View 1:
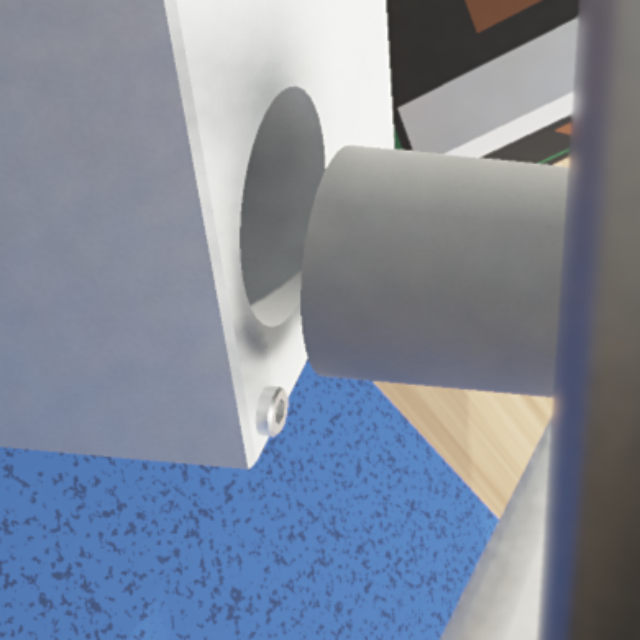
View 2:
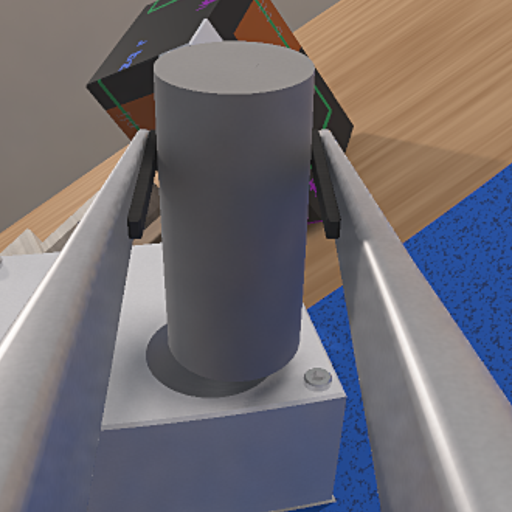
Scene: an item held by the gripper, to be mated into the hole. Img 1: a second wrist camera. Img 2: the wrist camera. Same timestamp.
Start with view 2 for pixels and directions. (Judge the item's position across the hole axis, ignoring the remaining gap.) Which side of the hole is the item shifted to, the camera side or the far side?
The camera side, 4 mm.
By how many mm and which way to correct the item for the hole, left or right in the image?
5 mm left
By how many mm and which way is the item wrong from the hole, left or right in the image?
5 mm right
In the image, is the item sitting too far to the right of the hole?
Yes
